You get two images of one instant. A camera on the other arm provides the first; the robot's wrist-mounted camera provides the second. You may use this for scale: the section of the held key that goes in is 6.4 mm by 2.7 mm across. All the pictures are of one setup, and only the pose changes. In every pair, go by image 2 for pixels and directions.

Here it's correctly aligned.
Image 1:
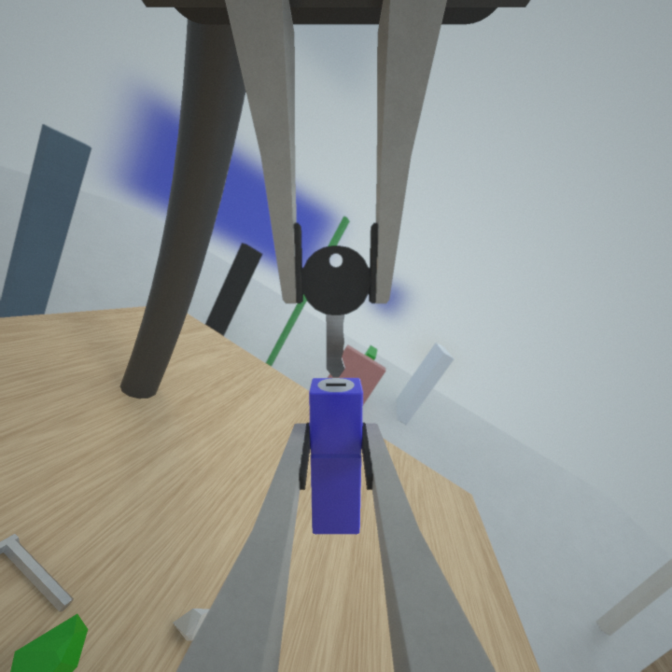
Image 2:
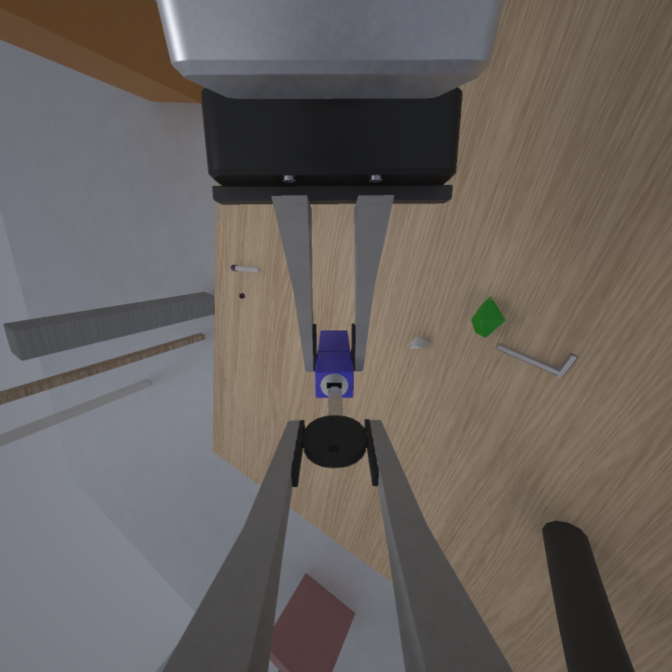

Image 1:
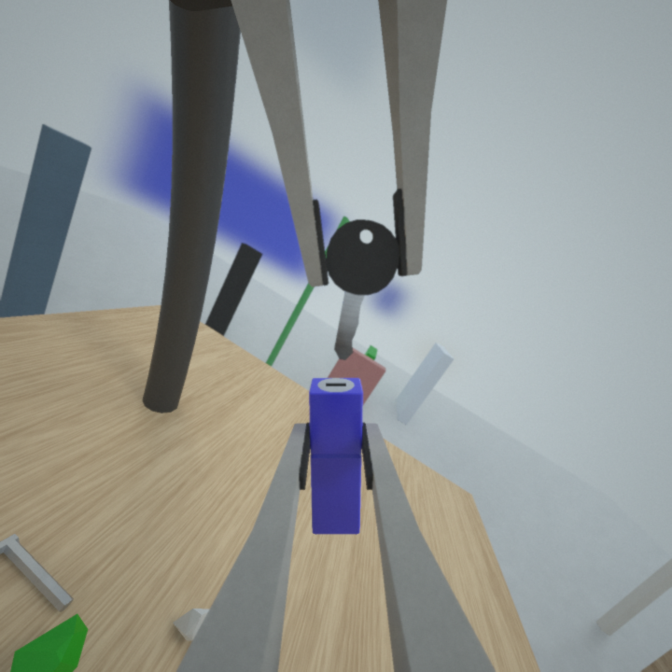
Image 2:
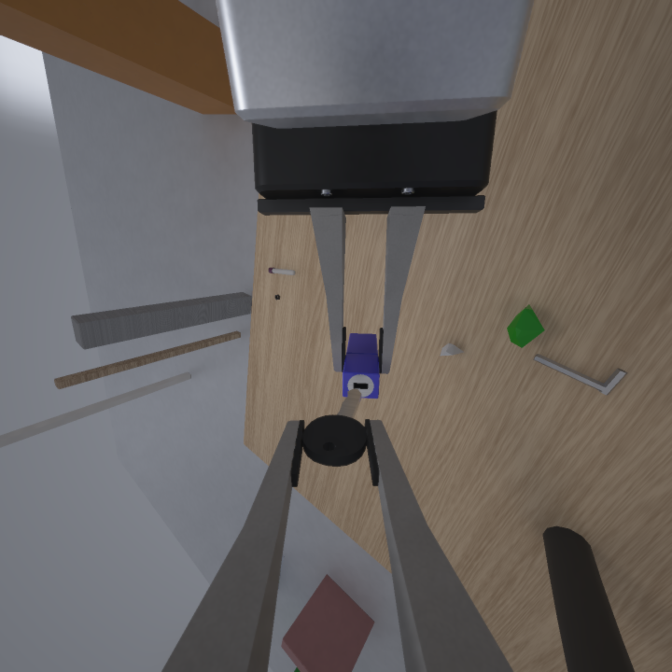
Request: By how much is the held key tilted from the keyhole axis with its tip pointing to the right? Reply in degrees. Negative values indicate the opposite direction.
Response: 10
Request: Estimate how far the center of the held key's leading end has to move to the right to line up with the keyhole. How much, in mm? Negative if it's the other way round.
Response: 2
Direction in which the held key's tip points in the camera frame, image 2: [0.29, -0.32, 0.90]

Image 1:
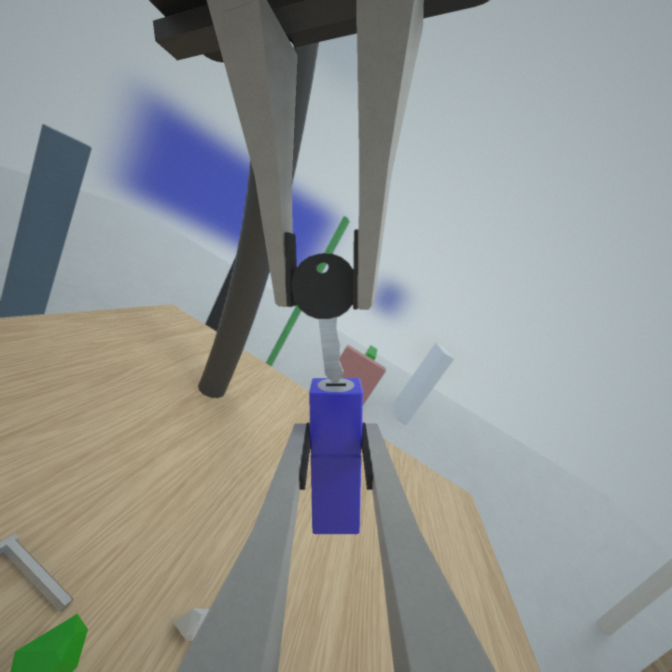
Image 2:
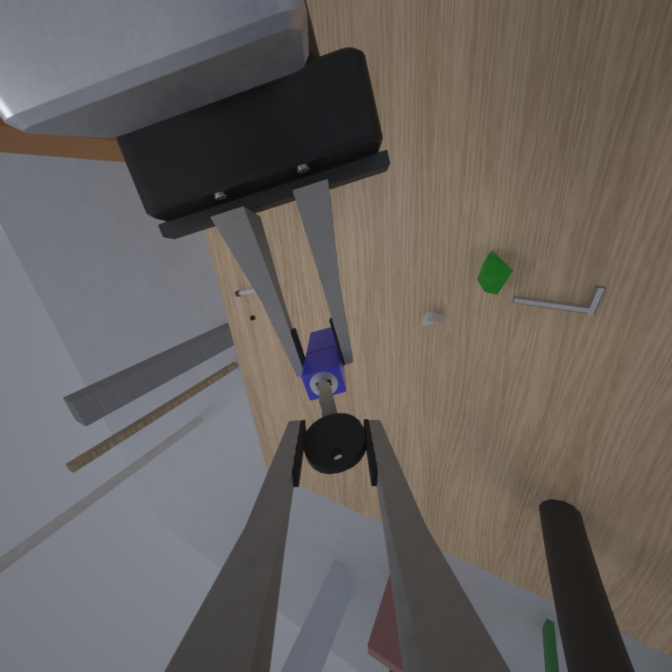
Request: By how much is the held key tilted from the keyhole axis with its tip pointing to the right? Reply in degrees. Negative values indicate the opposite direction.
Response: -10
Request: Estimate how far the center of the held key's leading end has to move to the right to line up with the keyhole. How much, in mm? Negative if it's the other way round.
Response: 1
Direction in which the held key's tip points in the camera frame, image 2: [-0.17, -0.48, 0.86]
